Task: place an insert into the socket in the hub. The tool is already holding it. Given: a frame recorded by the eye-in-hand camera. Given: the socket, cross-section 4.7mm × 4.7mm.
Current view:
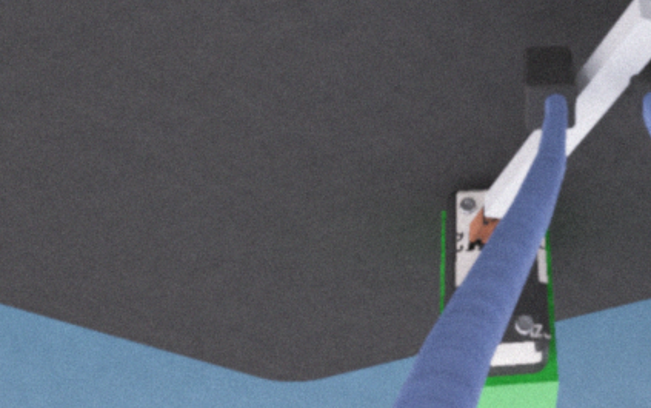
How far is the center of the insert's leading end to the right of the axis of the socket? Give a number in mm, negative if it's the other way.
0.0
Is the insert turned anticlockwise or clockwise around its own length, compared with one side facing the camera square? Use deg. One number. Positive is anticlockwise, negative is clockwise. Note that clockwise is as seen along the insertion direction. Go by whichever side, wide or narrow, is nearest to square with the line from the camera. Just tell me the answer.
+35.9
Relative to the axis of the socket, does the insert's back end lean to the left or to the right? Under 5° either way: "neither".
Right
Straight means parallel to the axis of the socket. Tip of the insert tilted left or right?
Left
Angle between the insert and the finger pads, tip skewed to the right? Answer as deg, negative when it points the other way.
-21.4
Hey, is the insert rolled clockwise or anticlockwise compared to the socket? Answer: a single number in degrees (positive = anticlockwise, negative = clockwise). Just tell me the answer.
-1.2
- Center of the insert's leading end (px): (477,233)
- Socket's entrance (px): (478,240)
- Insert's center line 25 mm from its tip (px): (516,185)
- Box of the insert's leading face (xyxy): [468, 224, 486, 243]
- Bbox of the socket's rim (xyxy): [468, 230, 488, 250]
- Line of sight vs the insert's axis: 29.8°
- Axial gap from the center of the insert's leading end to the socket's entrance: 3.9 mm
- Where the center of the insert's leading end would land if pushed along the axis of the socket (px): (478,240)
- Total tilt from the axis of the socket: 21.3°
